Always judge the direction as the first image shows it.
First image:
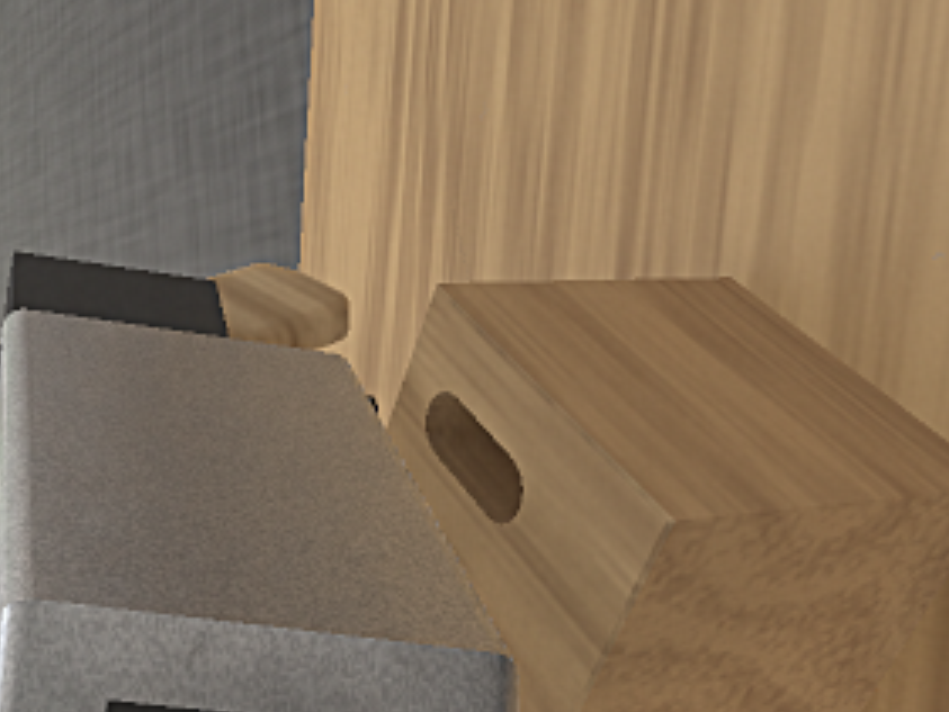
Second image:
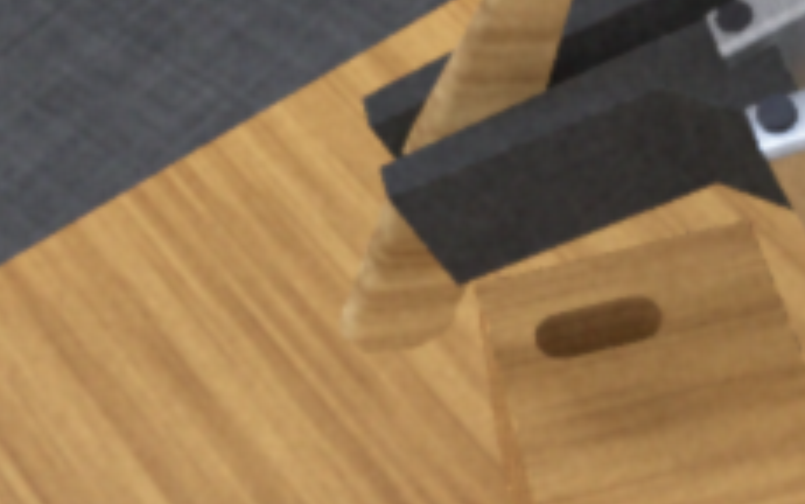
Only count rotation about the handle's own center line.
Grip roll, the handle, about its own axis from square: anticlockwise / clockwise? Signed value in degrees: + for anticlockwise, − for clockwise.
+6
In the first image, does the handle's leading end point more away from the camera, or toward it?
away
